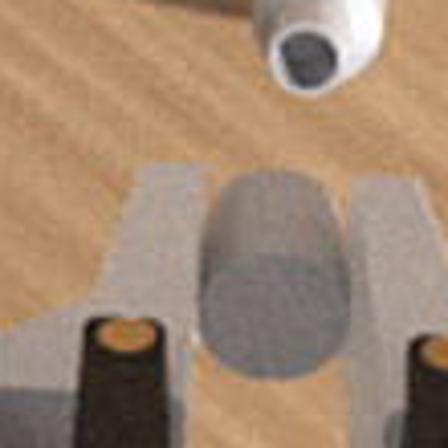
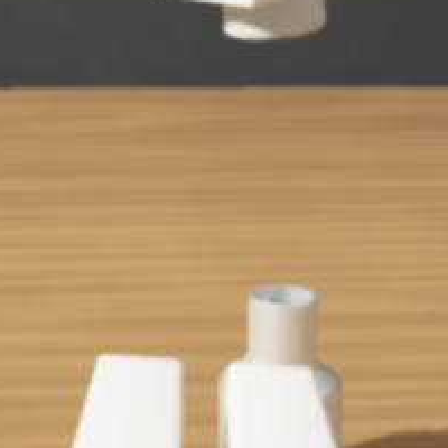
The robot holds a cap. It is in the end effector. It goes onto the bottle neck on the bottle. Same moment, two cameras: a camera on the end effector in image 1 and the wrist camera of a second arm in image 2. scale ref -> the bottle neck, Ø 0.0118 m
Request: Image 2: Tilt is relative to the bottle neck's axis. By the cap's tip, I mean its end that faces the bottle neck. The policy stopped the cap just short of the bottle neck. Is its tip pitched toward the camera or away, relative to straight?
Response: Its tip is pitched away from the camera.
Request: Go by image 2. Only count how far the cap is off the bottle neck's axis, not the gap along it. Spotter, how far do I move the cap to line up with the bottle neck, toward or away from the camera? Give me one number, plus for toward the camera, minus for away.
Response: +1.5 mm
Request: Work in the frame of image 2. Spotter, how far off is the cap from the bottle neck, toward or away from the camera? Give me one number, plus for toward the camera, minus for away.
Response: -1.5 mm
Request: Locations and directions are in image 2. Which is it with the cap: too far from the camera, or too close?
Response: Too far from the camera, 1.5 mm.
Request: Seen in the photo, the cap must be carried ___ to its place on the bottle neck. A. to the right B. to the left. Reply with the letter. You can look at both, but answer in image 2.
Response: A
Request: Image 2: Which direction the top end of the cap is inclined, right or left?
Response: It is inclined to the left.
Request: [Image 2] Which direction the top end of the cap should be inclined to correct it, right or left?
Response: It should be inclined to the right.
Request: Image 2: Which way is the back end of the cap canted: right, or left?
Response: It's canted left.
